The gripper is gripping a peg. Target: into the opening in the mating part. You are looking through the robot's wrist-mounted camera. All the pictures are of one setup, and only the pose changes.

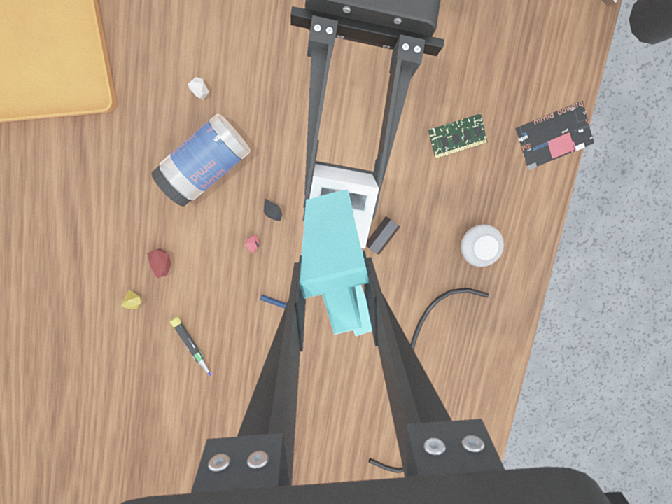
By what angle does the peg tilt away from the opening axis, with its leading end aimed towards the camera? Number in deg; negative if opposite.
0.0

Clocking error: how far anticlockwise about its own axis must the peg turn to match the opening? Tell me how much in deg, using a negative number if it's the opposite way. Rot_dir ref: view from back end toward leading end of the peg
-25.2
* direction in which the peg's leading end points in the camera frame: [-0.03, -0.38, 0.93]

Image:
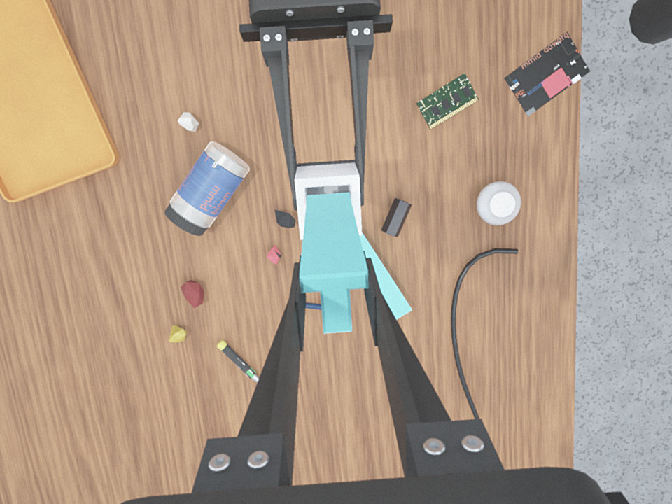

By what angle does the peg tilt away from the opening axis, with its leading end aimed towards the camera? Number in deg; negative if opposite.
0.0

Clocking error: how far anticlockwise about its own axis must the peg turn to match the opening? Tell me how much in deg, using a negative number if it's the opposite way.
0.0
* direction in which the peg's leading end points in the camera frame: [-0.03, -0.38, 0.93]

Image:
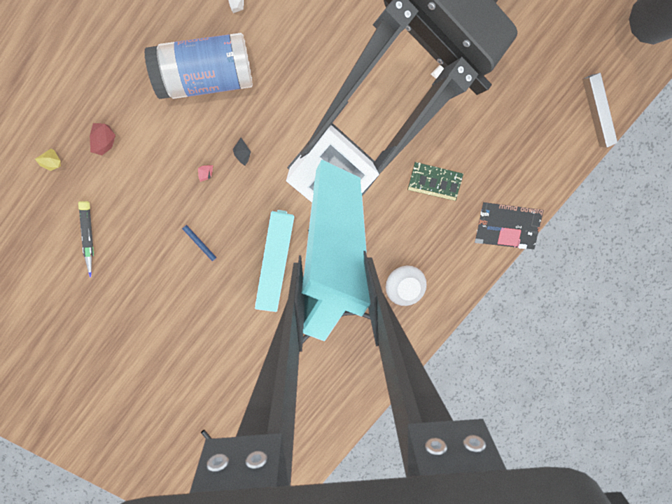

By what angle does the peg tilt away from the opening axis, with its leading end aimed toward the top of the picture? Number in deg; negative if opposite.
11.5

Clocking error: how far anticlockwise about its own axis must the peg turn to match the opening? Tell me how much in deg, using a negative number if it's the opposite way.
-14.8
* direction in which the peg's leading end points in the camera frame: [0.01, -0.55, 0.83]

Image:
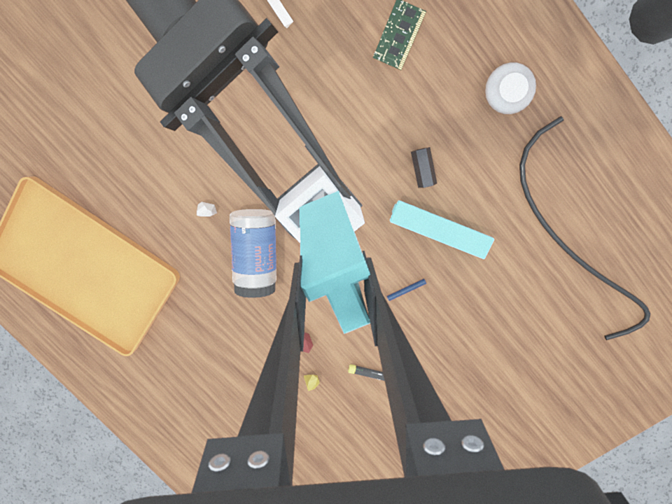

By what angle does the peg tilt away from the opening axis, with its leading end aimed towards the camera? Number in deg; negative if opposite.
-1.4

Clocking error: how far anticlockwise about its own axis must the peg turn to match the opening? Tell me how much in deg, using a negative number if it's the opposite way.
17.7
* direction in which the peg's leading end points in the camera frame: [-0.08, -0.35, 0.93]

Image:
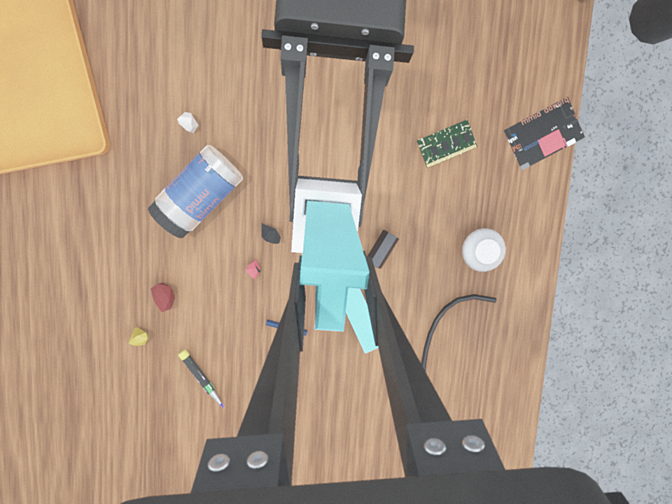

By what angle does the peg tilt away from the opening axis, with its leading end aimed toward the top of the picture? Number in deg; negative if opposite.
0.0

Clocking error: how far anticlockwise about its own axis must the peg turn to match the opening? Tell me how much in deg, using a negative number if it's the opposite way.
0.0
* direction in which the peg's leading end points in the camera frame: [-0.04, -0.32, 0.95]
